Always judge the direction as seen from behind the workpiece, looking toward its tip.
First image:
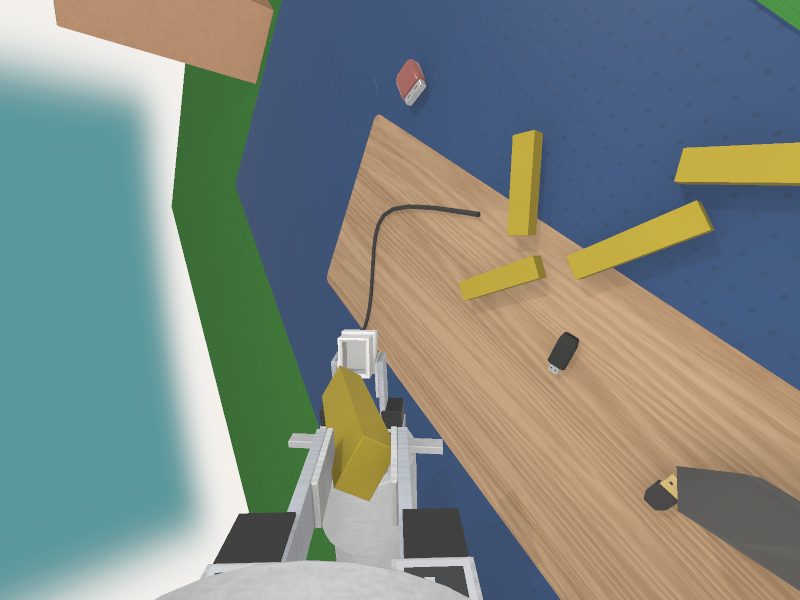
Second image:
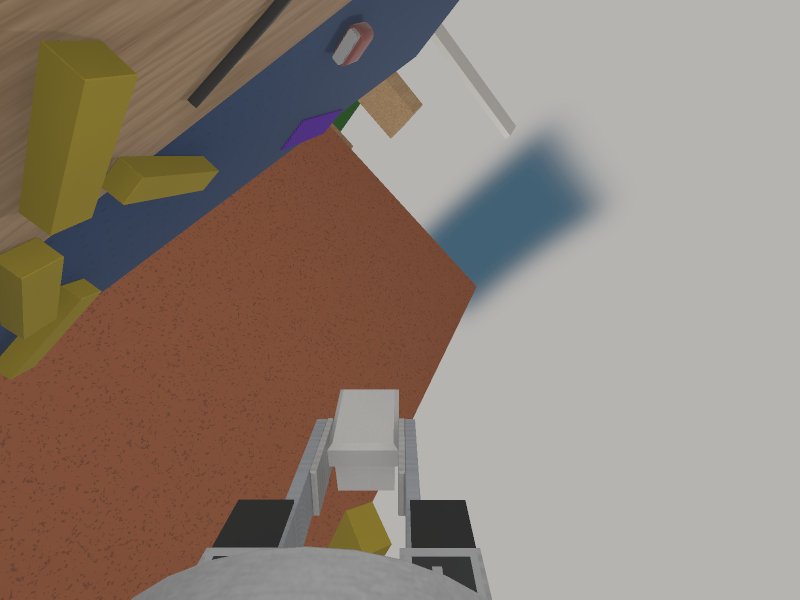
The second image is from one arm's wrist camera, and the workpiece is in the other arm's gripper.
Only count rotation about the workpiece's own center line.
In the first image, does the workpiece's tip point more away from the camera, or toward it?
Away

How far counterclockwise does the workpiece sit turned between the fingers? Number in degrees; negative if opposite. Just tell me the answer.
-32

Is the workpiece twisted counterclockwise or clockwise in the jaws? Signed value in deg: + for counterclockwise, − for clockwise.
-32
